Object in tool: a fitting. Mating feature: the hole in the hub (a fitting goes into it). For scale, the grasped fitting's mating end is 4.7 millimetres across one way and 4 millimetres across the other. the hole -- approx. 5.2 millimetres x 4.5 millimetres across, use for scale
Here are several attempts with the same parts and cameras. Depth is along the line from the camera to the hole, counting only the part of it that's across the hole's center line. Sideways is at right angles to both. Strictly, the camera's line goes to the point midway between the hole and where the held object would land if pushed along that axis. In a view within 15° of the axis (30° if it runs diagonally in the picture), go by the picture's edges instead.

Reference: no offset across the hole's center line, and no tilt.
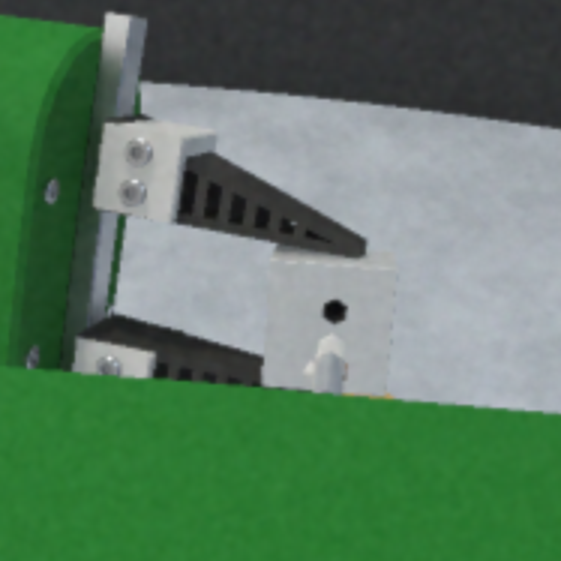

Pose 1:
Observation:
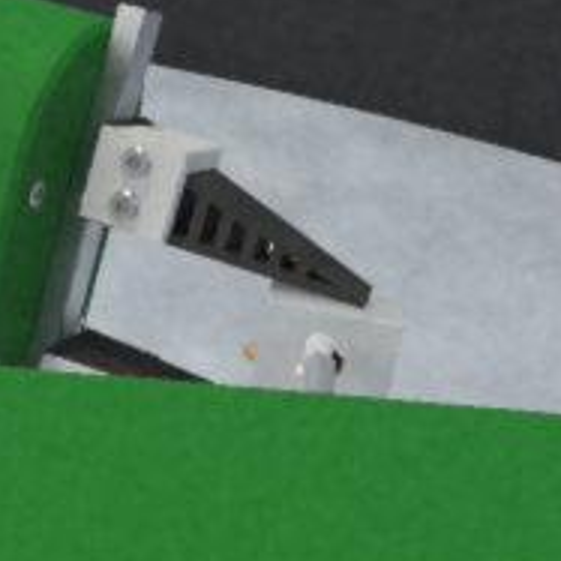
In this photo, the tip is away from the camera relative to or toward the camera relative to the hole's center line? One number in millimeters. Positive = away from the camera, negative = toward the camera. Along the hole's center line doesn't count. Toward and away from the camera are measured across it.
-5.0
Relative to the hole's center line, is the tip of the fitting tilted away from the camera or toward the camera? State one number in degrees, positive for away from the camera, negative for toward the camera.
0
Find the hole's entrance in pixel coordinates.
[329, 363]
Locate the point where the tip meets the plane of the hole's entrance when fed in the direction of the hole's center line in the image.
[320, 334]

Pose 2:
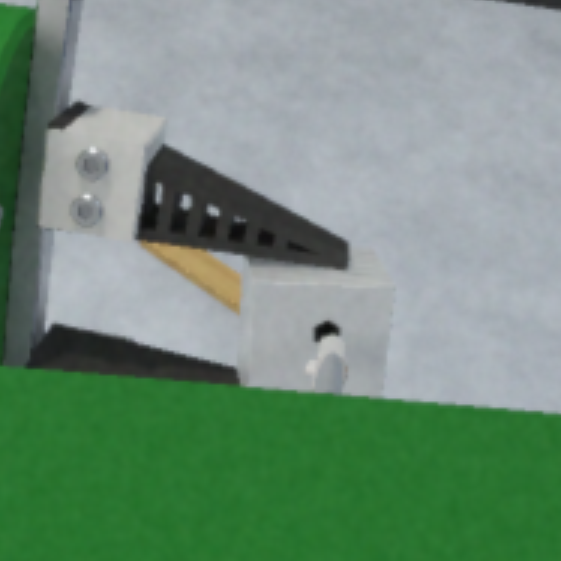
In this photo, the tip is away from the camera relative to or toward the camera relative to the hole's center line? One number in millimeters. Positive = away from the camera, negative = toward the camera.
0.0
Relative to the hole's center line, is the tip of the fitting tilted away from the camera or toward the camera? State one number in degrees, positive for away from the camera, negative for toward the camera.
13
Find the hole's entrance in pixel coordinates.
[326, 334]
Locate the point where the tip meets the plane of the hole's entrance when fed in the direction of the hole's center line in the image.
[326, 334]

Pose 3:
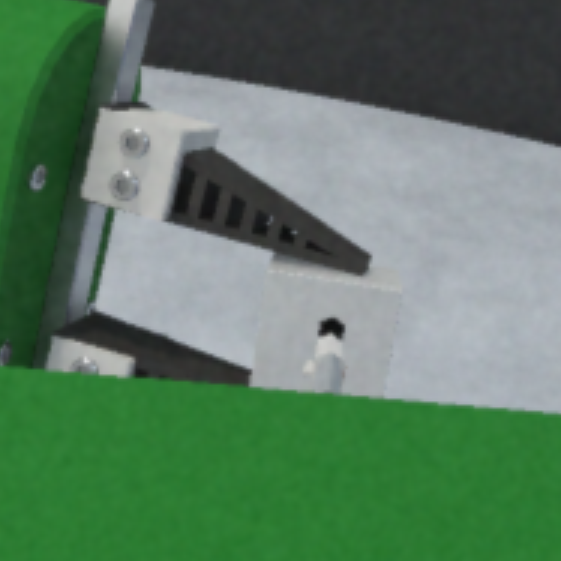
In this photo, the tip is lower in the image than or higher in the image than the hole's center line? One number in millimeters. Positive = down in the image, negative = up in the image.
-0.1
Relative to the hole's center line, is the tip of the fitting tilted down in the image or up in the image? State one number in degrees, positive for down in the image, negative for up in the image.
0
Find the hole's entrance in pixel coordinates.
[331, 330]
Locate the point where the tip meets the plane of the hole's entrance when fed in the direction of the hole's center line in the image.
[331, 330]

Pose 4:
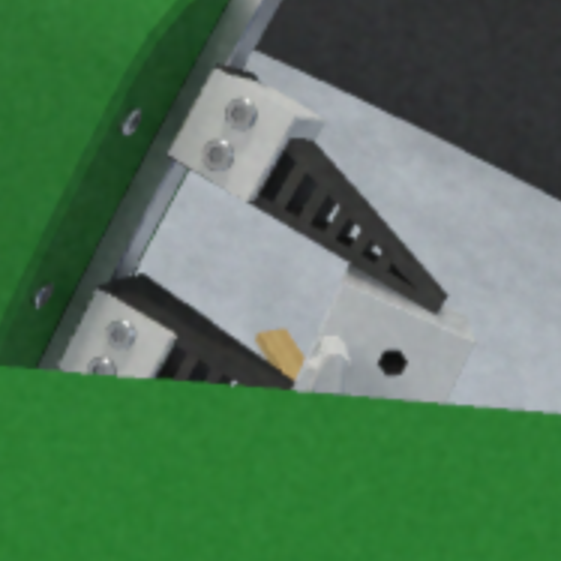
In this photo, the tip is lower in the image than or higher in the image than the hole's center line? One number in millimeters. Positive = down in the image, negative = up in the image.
-2.5
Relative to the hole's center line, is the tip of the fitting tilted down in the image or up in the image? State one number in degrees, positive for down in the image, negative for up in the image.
-1
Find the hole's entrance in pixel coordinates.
[392, 362]
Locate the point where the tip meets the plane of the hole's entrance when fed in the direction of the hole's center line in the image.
[331, 345]

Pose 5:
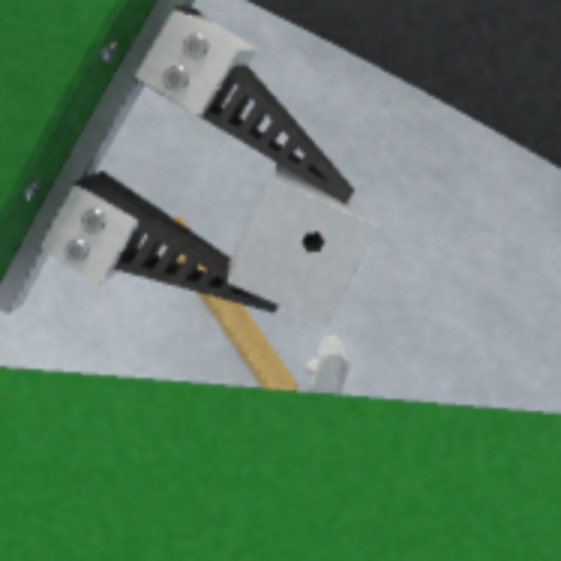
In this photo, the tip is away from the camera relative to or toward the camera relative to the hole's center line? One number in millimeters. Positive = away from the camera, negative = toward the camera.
3.6
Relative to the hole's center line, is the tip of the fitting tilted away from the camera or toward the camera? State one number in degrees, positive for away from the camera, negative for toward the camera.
6
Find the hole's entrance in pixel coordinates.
[313, 242]
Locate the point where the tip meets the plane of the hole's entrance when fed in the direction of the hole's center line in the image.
[316, 258]

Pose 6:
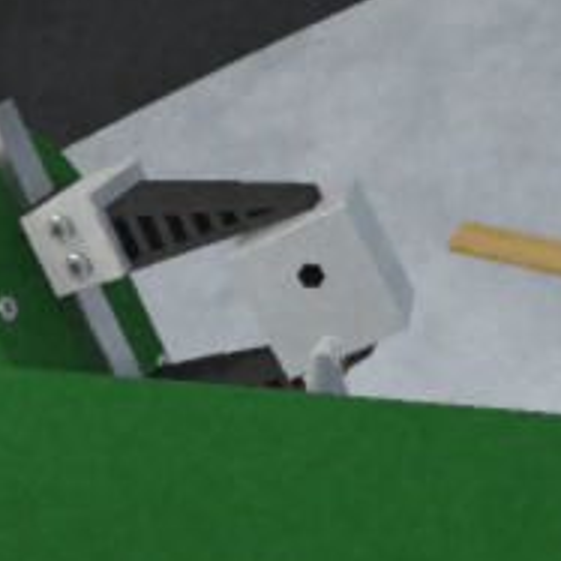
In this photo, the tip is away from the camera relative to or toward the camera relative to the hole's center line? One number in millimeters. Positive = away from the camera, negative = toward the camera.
6.6
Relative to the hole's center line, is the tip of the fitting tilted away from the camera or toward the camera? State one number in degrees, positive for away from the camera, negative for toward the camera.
9
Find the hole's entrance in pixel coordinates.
[311, 275]
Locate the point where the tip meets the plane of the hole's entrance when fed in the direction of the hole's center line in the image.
[338, 322]

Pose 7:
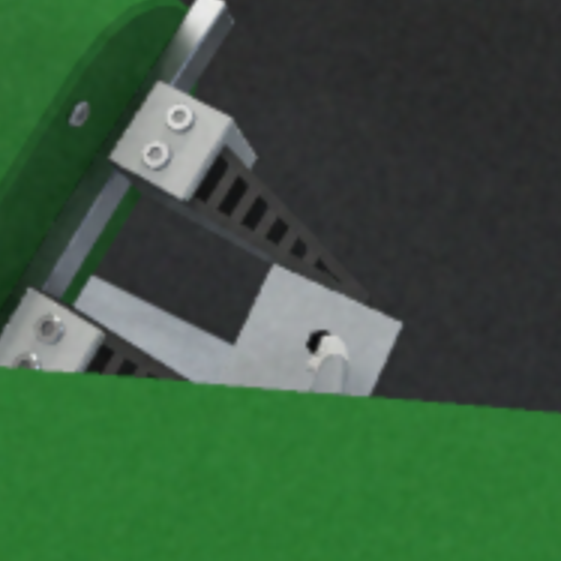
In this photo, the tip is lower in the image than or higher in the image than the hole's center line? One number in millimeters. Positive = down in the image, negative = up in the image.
0.5
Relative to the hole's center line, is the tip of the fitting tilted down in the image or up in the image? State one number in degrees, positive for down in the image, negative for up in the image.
-19
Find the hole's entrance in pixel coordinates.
[320, 343]
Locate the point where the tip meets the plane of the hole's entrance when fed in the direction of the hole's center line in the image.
[331, 346]
